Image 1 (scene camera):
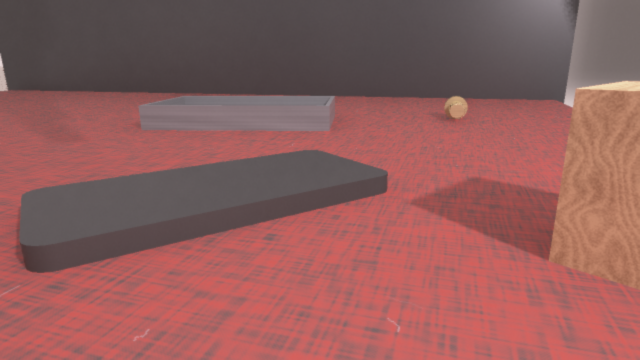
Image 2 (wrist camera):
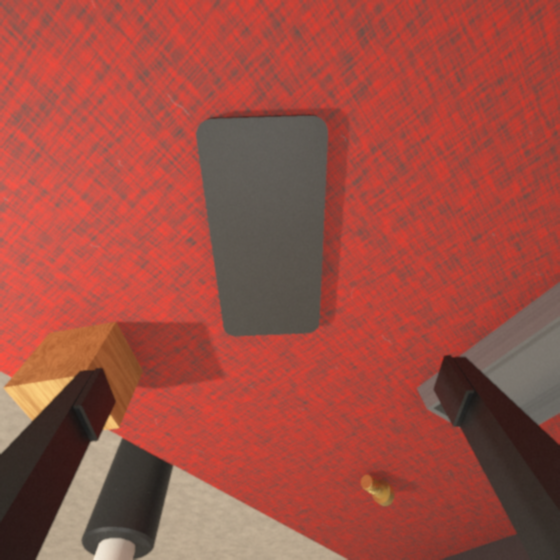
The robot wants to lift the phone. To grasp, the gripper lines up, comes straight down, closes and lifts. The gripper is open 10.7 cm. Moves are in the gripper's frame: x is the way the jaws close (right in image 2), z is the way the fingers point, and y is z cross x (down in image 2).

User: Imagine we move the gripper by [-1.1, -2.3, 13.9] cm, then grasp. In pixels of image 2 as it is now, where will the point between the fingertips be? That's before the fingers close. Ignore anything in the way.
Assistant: [252, 188]

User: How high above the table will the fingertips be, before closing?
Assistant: 0.3 cm

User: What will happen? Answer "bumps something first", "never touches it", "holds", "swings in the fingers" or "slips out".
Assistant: holds

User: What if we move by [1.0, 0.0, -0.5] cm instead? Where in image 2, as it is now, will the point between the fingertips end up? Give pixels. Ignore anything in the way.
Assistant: [308, 389]

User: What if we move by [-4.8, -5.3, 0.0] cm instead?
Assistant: [73, 230]

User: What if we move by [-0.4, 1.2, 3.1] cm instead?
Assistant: [266, 341]

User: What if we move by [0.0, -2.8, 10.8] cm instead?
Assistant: [270, 194]
